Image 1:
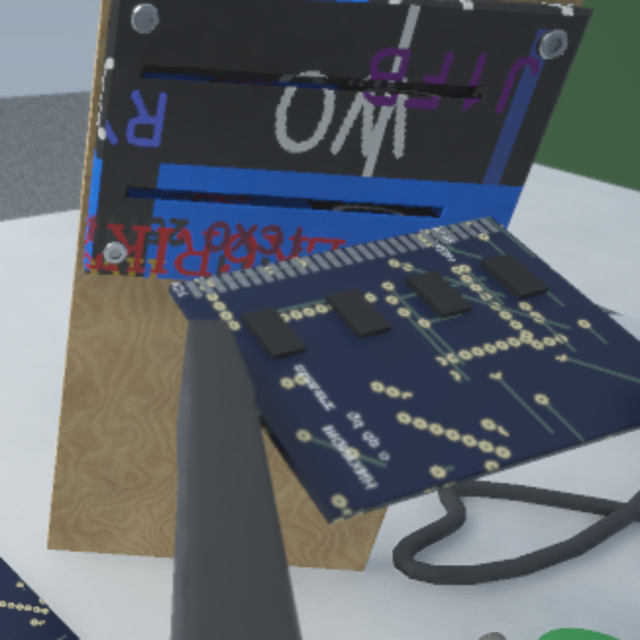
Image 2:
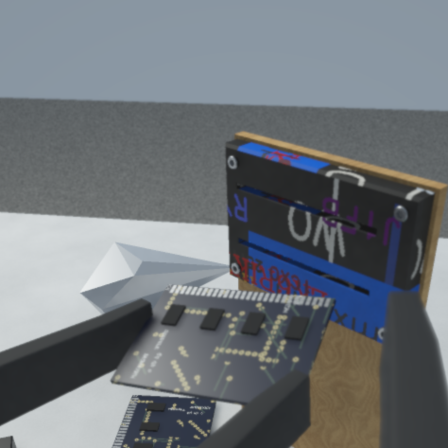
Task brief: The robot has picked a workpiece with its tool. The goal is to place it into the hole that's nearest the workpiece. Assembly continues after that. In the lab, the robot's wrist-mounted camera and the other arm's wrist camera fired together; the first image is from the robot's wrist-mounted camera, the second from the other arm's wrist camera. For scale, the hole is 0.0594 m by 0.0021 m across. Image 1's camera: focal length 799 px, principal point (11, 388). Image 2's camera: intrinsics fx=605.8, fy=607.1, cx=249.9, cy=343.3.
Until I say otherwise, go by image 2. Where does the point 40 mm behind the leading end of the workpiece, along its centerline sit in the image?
(200, 389)
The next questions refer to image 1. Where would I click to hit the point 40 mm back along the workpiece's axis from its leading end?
(517, 443)
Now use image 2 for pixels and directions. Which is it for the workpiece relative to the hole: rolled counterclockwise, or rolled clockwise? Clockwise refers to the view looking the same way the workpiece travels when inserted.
Counterclockwise
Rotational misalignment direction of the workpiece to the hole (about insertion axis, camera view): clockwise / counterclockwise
counterclockwise
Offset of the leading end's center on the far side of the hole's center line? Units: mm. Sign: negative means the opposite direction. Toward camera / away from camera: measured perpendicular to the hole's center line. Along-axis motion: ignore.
-1.6
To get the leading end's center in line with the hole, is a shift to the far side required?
Yes
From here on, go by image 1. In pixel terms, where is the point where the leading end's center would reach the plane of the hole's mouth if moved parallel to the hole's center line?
(292, 197)
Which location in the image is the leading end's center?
(336, 251)
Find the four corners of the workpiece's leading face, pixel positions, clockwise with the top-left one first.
(175, 282), (485, 216), (480, 224), (173, 290)
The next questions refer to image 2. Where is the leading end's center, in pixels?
(247, 292)
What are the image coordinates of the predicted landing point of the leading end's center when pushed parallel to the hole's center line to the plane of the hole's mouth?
(301, 263)
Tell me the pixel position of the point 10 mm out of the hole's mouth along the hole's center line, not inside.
(279, 275)
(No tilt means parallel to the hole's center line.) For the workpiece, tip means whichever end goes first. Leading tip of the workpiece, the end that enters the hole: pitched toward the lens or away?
Away
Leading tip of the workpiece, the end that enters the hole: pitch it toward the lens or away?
Toward the lens
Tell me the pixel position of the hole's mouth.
(298, 265)
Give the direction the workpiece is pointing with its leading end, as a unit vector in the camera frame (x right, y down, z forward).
[0.34, -0.74, 0.58]
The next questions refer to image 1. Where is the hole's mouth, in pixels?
(284, 202)
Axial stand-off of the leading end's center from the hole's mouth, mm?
27.2 mm
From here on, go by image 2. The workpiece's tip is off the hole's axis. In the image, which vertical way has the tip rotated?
Up
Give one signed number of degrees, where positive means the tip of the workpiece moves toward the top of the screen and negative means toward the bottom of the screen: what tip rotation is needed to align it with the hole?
-26
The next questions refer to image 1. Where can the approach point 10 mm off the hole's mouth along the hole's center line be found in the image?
(298, 220)
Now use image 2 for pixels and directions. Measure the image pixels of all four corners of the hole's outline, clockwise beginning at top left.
(238, 238), (367, 290), (367, 295), (239, 243)
